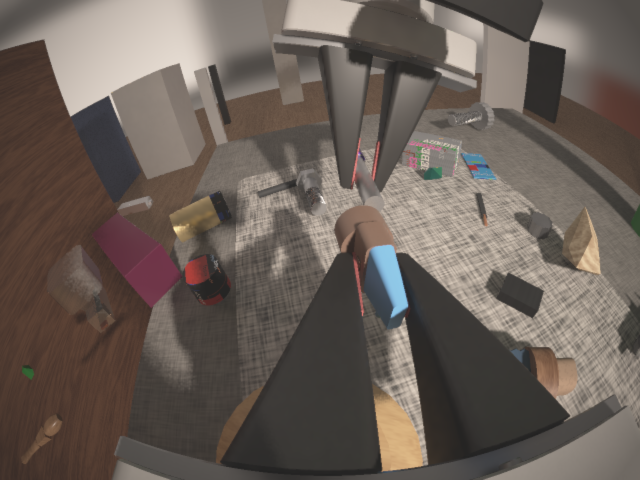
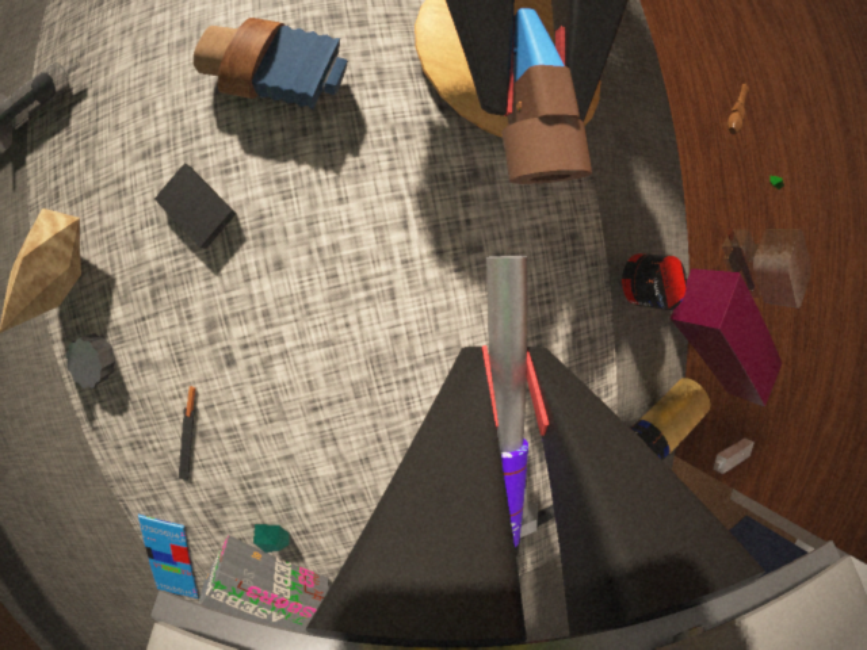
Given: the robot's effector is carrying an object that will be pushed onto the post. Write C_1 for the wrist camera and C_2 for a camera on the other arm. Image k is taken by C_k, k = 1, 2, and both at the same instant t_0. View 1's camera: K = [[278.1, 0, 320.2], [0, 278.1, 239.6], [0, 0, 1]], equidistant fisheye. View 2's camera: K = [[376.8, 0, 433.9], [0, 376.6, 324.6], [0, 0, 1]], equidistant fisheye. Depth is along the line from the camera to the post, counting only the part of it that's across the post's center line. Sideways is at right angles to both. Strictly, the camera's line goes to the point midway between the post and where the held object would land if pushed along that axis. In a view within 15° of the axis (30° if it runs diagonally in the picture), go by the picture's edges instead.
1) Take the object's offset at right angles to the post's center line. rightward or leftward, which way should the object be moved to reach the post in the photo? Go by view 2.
leftward
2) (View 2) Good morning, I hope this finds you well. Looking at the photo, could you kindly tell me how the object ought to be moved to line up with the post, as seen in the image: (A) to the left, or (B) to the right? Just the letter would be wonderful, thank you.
A
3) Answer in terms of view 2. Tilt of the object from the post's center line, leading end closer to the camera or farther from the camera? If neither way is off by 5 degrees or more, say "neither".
neither
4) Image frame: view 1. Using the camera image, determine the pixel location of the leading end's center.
[358, 226]
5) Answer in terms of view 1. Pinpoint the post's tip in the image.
[374, 205]
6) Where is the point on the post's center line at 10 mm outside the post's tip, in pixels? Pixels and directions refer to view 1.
[378, 215]
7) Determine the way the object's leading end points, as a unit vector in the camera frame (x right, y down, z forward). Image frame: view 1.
[-0.16, -0.63, 0.76]
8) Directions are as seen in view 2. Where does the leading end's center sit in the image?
[550, 177]
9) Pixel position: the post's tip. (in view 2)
[506, 257]
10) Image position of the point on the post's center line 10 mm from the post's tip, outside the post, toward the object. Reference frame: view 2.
[505, 220]
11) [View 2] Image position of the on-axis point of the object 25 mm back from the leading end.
[536, 94]
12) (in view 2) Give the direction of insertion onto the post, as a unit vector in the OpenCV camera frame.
[0.05, 0.97, 0.22]
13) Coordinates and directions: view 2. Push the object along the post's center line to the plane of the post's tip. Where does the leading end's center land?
[553, 256]
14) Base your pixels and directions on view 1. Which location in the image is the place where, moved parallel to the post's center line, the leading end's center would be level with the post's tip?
[351, 201]
